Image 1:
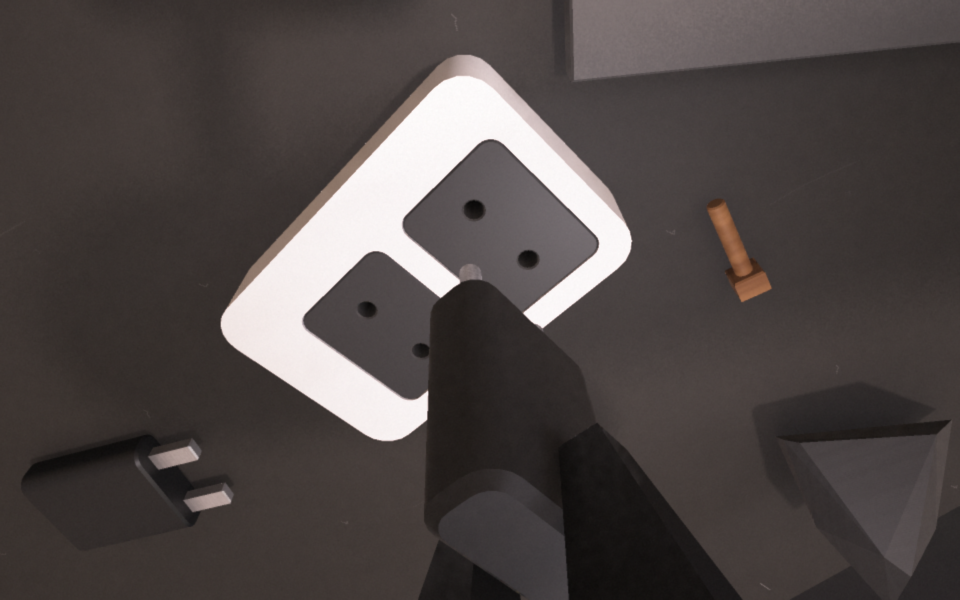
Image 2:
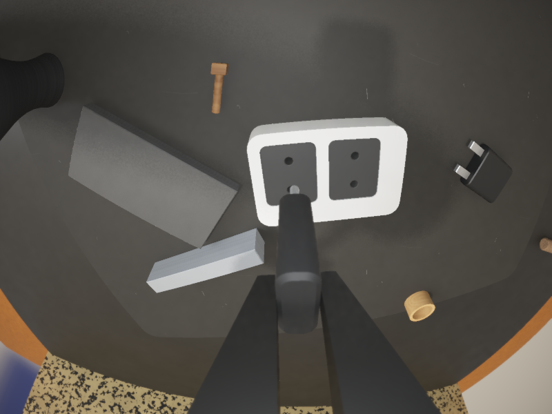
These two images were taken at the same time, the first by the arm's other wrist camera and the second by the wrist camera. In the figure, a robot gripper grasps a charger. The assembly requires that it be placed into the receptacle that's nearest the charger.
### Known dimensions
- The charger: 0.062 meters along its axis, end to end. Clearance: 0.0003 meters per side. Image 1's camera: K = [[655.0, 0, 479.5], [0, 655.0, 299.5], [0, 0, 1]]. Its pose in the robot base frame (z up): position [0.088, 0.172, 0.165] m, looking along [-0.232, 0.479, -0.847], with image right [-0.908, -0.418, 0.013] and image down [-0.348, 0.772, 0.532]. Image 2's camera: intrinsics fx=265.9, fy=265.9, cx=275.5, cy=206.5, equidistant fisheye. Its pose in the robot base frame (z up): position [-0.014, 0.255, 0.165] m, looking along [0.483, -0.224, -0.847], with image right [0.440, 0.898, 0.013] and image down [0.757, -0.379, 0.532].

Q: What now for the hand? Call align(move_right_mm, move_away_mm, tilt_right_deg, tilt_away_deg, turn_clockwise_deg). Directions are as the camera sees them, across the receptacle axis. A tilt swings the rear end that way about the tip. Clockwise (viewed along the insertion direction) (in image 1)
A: align(1.1, 0.8, -2, 2, -3)
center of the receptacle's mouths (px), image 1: (501, 235)
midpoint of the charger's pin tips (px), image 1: (502, 302)
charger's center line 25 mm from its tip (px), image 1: (513, 377)
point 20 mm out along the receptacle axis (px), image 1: (505, 277)
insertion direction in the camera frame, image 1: [-0.01, -0.53, 0.85]
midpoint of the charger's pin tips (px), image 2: (294, 205)
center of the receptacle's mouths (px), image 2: (290, 175)
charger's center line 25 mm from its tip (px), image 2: (296, 237)
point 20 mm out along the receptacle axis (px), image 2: (292, 192)
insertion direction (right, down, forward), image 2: [-0.01, -0.53, 0.85]
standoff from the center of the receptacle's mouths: 32 mm
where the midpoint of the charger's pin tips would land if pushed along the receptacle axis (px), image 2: (290, 177)
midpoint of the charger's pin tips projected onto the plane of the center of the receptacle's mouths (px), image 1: (496, 233)
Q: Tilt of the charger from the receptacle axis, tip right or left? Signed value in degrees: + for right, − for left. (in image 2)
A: 3
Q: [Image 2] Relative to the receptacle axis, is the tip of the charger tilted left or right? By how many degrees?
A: 3° right
